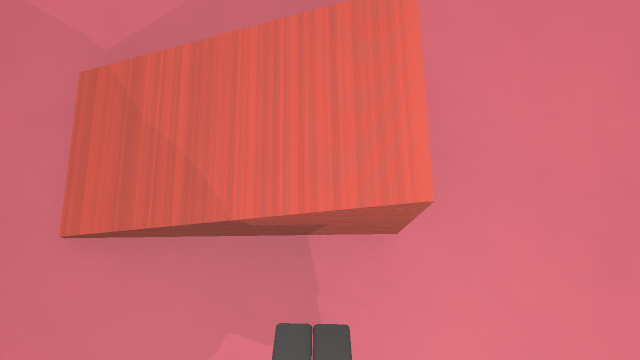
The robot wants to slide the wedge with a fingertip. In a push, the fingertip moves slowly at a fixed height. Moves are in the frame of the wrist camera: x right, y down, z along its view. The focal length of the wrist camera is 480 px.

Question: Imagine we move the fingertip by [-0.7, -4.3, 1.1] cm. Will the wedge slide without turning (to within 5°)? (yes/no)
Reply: yes

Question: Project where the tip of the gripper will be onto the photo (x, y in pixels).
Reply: [286, 188]

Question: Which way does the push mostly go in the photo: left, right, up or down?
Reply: up
